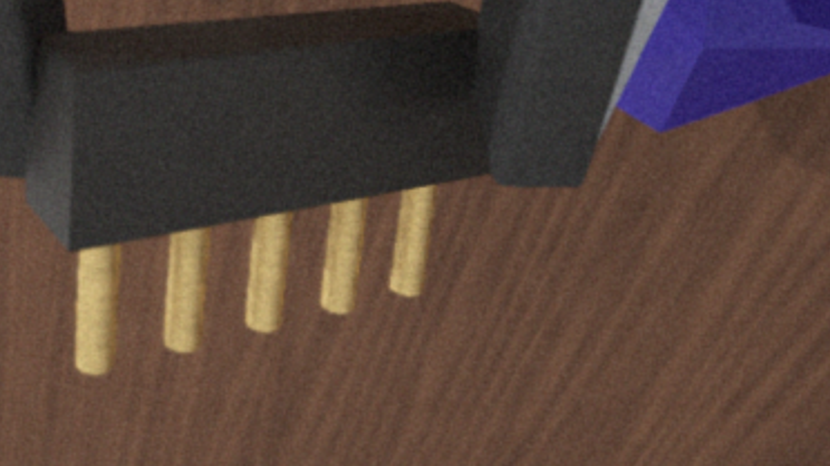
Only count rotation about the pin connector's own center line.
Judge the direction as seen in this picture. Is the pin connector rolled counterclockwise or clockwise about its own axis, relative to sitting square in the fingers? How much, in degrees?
31.4 degrees counterclockwise
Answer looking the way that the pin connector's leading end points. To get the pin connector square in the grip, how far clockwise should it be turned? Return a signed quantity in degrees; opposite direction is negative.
+31.4
